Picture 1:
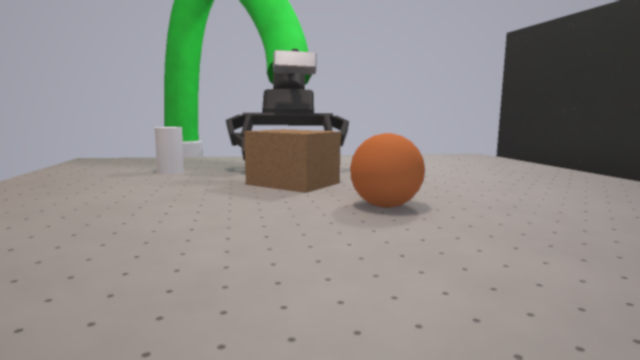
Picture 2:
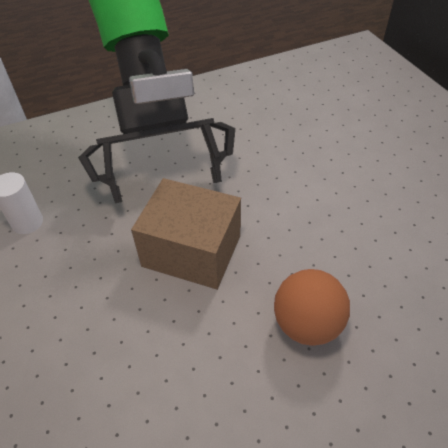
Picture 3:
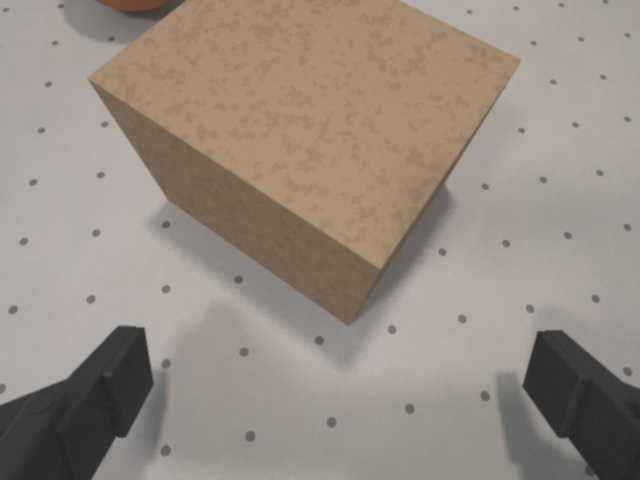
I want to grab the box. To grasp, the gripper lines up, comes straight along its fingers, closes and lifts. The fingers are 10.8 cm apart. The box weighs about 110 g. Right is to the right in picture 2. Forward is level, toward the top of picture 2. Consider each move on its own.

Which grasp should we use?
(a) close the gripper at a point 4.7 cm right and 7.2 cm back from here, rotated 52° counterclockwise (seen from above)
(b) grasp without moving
(a)

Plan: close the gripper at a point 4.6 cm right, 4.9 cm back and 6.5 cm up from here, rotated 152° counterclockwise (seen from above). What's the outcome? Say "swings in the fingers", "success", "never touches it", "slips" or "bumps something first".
never touches it

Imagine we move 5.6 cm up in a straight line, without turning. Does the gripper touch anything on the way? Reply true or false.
false

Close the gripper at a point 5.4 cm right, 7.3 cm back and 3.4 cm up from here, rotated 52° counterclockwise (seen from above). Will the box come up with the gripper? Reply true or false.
true

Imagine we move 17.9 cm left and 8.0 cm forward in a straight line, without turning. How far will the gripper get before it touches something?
All the way
